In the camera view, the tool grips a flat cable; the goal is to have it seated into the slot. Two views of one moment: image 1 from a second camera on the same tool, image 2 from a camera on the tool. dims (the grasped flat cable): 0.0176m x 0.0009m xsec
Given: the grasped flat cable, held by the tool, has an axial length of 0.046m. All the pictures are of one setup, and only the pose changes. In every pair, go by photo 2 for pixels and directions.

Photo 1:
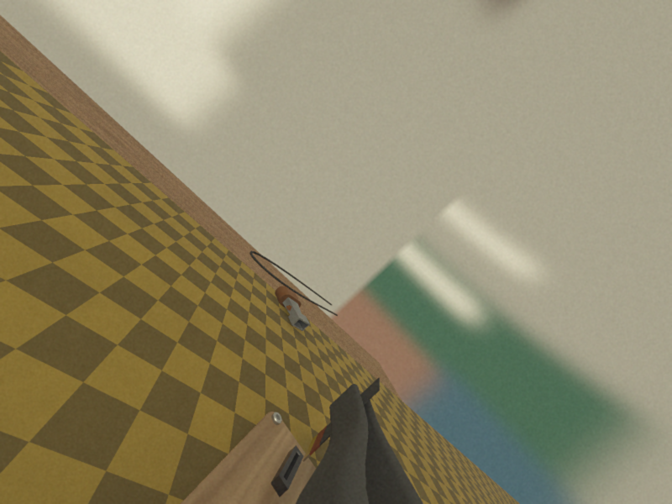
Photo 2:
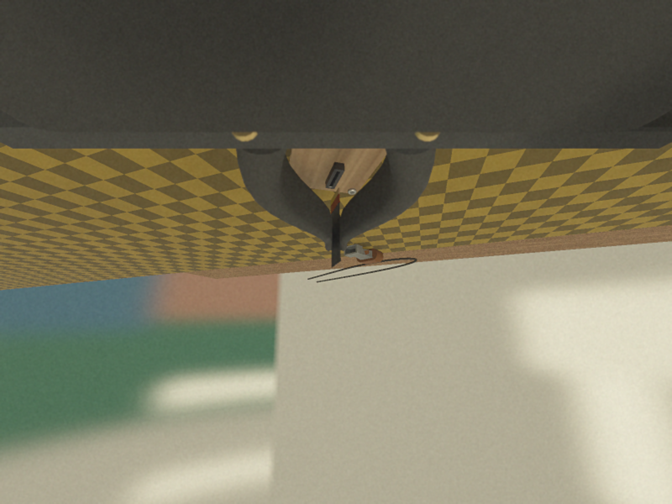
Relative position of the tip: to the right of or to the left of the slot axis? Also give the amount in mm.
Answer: right, 0.2 mm
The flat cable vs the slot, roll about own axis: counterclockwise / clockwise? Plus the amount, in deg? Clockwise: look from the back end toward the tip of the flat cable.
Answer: 0 degrees
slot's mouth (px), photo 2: [334, 179]
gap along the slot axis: 10.4 mm

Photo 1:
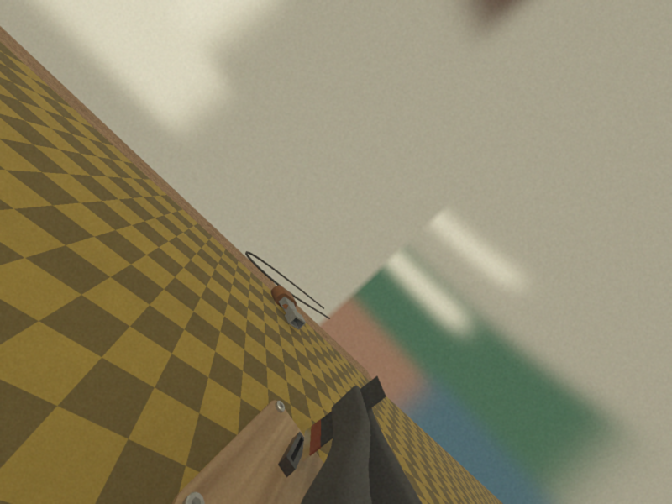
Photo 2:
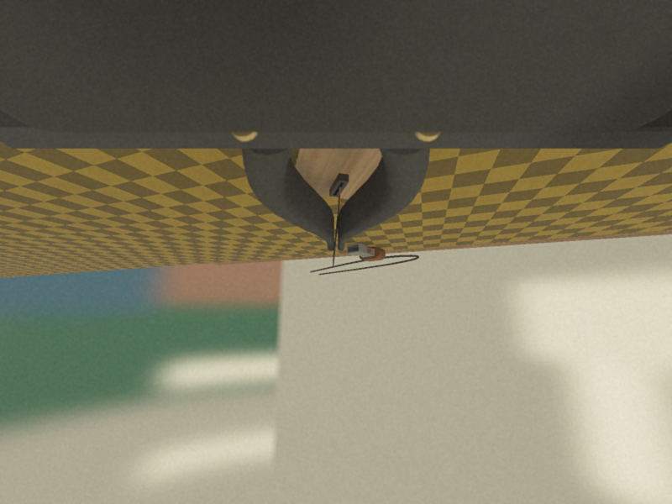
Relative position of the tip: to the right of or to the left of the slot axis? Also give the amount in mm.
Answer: right, 1.0 mm
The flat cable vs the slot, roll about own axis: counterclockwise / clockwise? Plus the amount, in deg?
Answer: counterclockwise, 16 degrees
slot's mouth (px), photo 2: [338, 189]
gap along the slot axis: 5.1 mm

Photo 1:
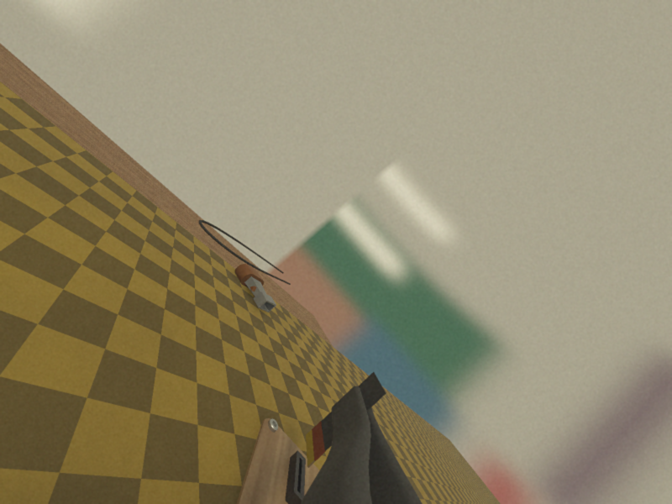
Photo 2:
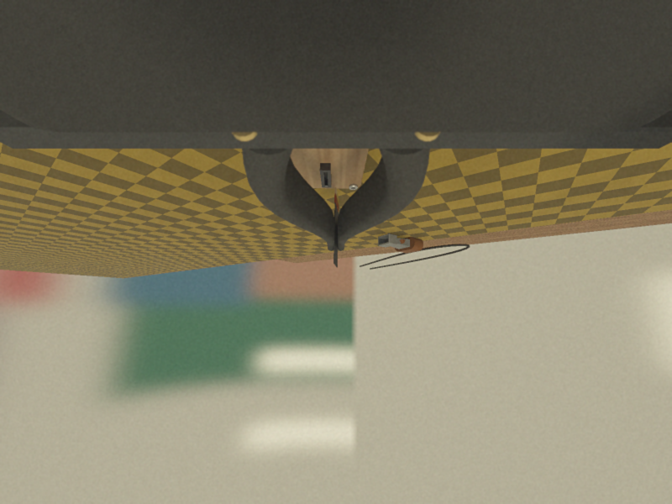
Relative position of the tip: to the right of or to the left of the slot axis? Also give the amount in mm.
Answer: right, 7.2 mm
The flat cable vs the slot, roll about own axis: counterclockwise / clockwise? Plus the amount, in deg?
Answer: counterclockwise, 6 degrees
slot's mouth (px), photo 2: [325, 179]
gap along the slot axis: 10.6 mm
